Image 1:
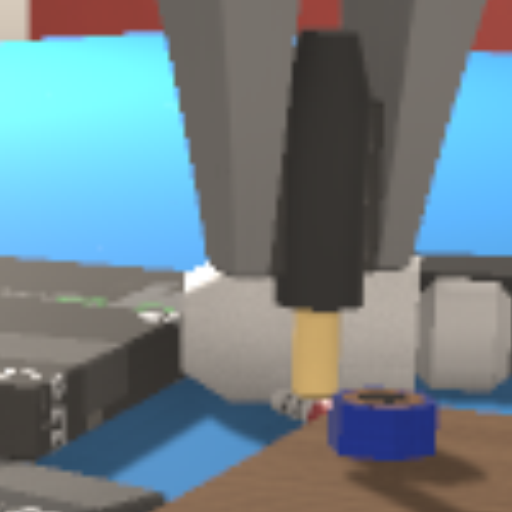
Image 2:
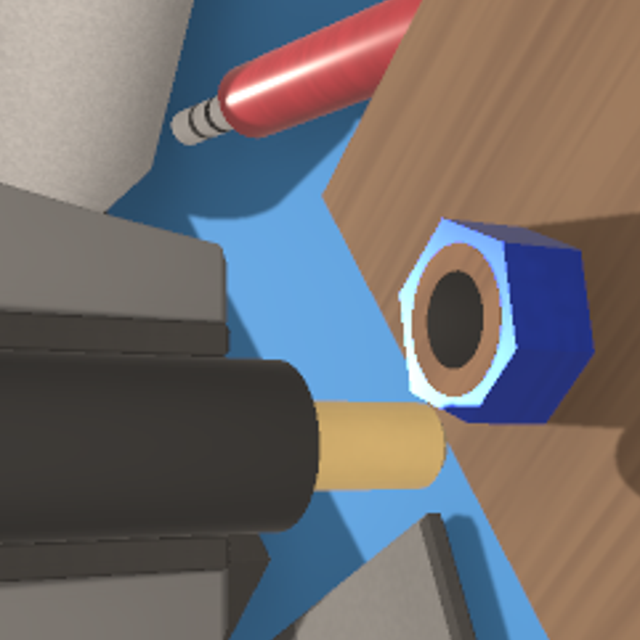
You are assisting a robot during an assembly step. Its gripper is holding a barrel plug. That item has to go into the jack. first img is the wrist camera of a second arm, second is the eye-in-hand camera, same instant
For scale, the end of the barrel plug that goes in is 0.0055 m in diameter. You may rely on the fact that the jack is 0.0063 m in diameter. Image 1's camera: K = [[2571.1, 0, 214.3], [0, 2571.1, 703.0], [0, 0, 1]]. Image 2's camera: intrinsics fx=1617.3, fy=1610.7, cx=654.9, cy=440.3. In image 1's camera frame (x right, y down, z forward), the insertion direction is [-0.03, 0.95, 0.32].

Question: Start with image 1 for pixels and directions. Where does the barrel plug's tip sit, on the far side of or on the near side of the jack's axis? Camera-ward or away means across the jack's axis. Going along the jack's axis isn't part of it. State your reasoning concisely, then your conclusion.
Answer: Image 1: tip at (314, 397), jack at (383, 398)
Image 2: tip at (430, 445), jack at (455, 319)
Let g be the gap along the axis, d the offset away from image 1's camera, and s the offset to the right in image 1
s ≈ -8.1 mm
In image 1 it looks -0.2 mm out along the axis: 0.98 g + 0.2 d = -0.2
In image 2 it looks 8.1 mm across the axis (down is positive): -0.42 d - 0.91 s = 8.1
Solving: g = 0.2 mm, d = -1.7 mm
So: near side
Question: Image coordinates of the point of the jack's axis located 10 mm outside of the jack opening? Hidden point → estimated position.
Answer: (387, 313)
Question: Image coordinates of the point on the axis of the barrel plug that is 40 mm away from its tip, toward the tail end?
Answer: (328, 45)
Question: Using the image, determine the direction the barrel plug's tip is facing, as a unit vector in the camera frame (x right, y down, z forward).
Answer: [-0.03, 0.95, 0.32]
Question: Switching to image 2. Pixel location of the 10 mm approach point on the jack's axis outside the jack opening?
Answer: (314, 311)
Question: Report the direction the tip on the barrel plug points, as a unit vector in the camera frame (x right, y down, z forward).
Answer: [0.74, 0.00, 0.67]
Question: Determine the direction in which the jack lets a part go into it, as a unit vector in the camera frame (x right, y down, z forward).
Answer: [0.74, 0.00, 0.67]
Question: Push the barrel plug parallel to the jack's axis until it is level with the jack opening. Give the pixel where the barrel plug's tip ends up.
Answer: (432, 445)
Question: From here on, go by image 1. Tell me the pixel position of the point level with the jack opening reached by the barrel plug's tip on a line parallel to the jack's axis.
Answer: (313, 398)
